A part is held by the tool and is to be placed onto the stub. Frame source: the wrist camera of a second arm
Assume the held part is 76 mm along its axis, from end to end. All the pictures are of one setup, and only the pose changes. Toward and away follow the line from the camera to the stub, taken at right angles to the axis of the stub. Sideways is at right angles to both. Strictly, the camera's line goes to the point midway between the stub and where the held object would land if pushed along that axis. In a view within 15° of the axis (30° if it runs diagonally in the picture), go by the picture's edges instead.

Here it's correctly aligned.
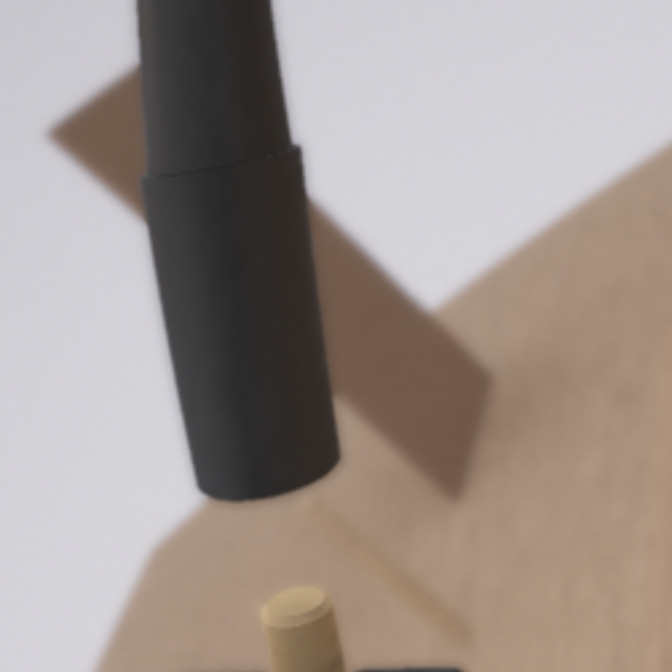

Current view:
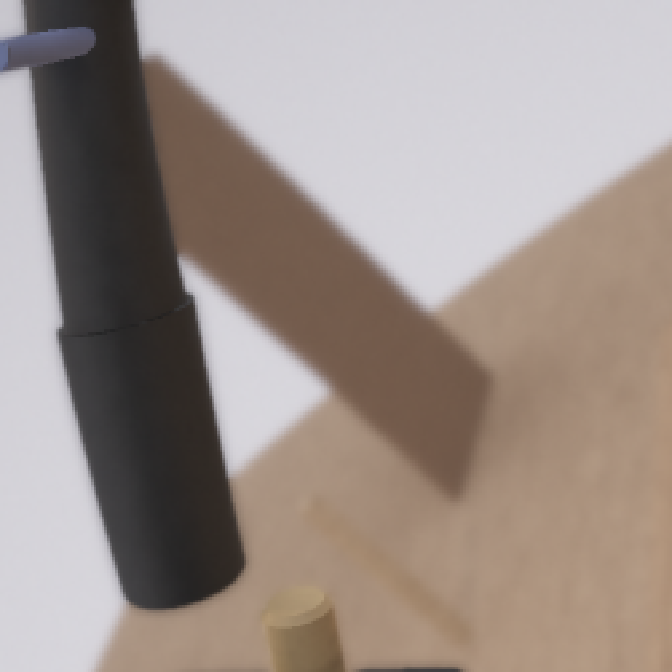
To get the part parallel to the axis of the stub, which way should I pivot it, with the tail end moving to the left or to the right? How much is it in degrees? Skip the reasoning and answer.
0°
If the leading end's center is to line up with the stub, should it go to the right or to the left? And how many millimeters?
8 mm right
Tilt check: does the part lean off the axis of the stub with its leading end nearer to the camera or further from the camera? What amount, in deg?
0°

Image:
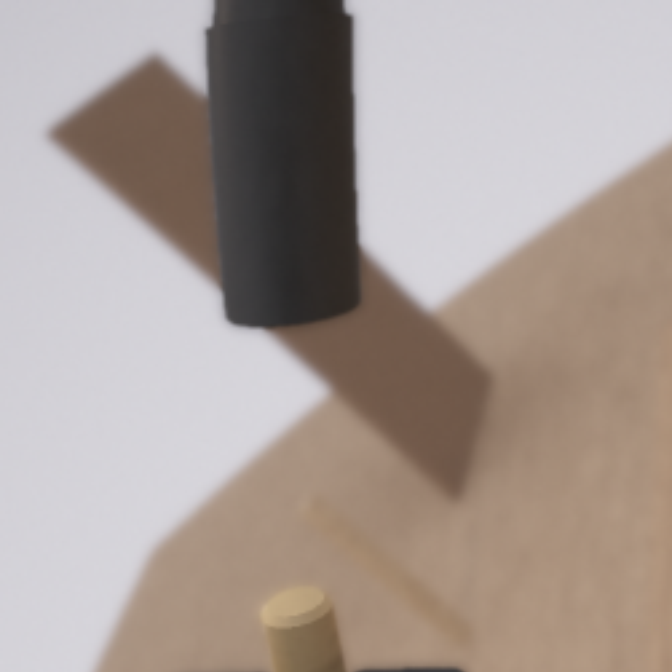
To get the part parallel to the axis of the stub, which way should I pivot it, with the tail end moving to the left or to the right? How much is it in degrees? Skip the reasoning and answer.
3° left
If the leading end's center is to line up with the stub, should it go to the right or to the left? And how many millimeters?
4 mm left
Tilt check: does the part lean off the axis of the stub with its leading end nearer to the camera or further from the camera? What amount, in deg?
1° nearer

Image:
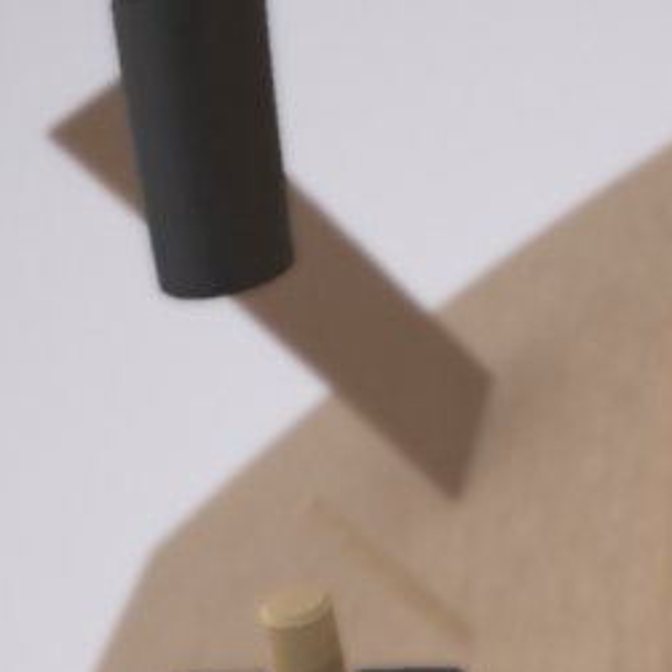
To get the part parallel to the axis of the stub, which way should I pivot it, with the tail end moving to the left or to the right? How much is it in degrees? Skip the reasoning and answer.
1° right
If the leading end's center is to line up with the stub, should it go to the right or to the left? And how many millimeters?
1 mm right
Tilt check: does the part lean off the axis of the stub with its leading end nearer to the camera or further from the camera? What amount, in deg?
9° further

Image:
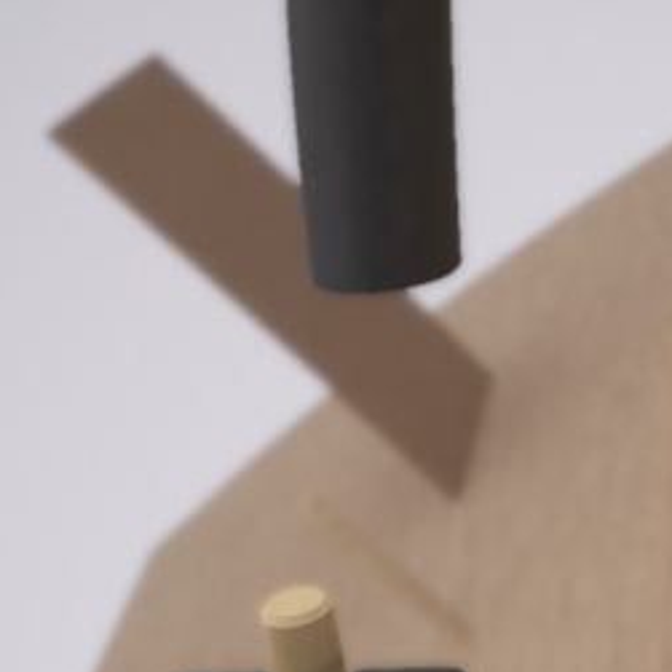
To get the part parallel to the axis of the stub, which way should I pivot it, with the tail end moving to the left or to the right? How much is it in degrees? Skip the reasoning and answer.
1° left
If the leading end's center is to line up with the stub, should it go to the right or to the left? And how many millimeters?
10 mm left
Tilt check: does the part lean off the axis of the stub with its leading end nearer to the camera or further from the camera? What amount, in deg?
3° further

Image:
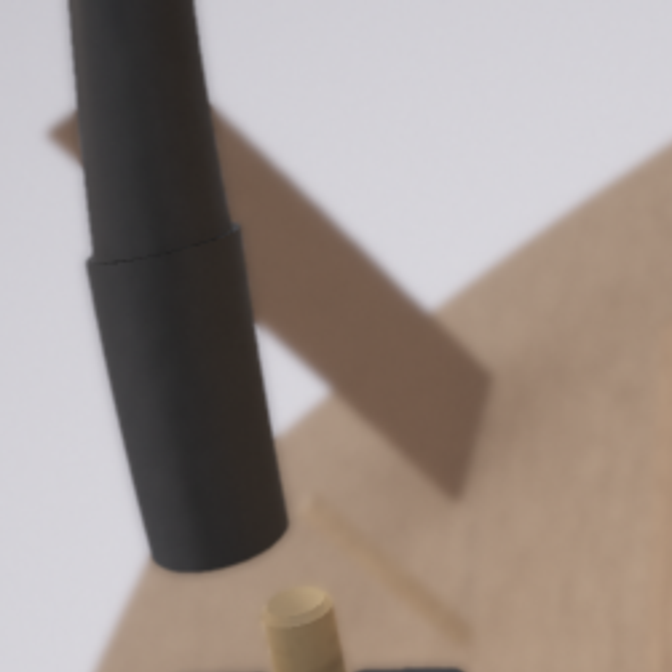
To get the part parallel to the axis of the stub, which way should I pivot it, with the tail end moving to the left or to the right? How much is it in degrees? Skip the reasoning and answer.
0°
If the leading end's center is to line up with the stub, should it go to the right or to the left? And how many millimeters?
4 mm right
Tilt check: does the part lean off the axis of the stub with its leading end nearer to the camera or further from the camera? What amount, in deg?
0°

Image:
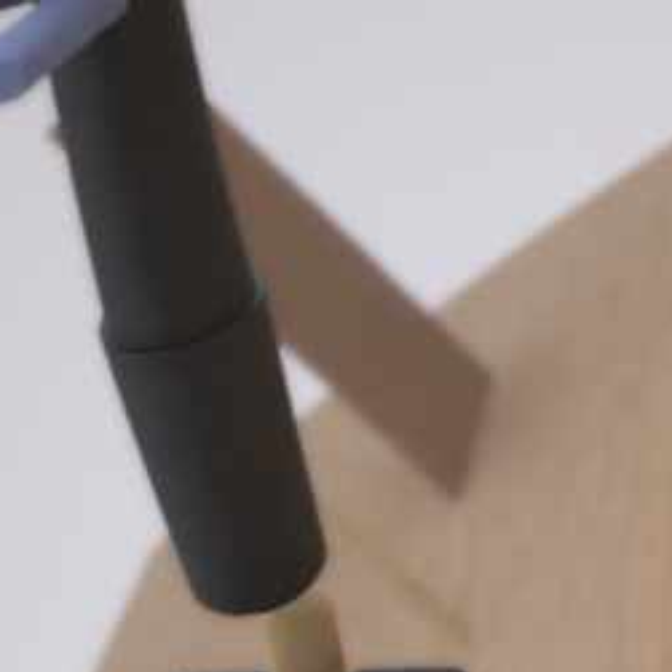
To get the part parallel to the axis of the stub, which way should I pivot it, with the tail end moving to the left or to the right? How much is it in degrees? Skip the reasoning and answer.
4° right
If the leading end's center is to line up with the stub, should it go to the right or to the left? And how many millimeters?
2 mm right
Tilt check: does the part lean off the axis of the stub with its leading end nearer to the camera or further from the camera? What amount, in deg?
15° further

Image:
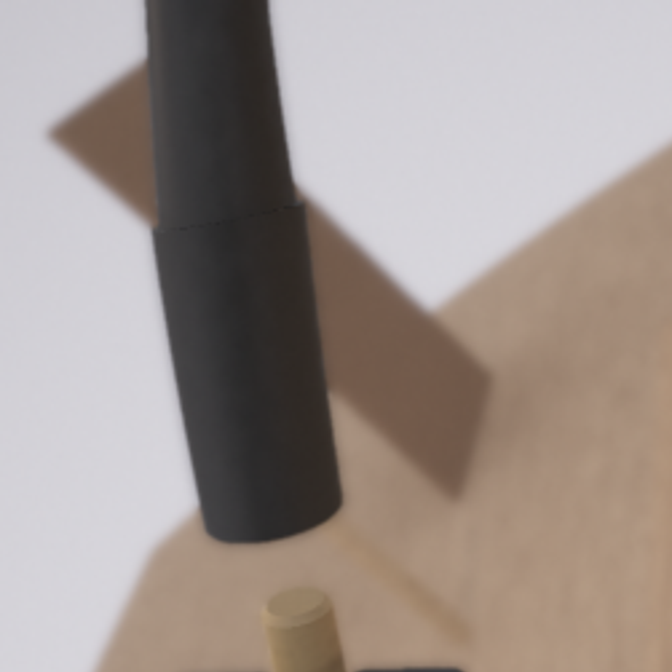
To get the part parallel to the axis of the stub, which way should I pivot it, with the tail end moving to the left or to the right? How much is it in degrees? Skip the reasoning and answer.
1° left
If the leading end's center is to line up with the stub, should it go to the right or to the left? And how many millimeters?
0 mm
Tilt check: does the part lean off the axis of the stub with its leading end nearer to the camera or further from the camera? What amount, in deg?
3° nearer
